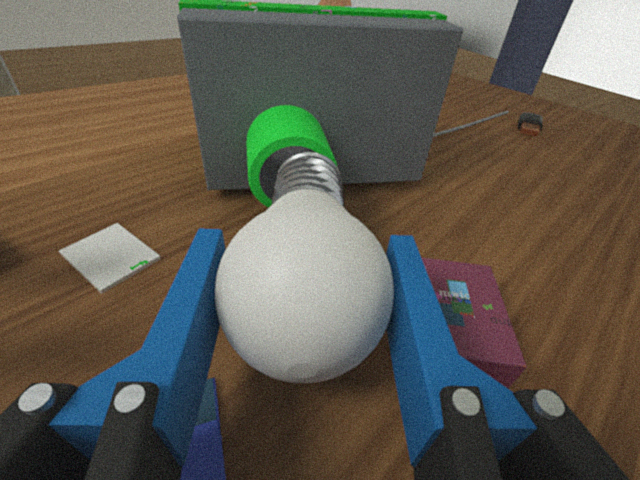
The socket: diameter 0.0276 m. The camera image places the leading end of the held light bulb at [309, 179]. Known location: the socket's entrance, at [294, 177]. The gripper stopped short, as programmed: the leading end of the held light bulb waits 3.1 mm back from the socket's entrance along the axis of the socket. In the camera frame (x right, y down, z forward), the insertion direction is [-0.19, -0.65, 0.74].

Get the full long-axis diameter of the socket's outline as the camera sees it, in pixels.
69 px

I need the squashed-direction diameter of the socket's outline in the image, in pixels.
59 px

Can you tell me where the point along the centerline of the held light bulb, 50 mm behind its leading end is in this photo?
[305, 274]

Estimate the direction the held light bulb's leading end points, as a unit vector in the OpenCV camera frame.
[-0.01, -0.66, 0.75]

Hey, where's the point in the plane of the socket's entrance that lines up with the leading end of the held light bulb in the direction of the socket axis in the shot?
[307, 175]

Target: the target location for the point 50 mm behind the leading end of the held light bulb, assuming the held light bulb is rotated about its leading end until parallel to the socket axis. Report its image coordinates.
[335, 271]

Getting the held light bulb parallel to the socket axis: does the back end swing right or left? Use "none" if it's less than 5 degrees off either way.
right

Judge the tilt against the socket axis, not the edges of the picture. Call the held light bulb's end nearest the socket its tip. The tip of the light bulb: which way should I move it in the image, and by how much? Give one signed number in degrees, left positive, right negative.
10°

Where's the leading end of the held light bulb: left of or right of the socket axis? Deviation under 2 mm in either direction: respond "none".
right

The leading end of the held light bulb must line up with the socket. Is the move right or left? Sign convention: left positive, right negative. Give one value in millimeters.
6
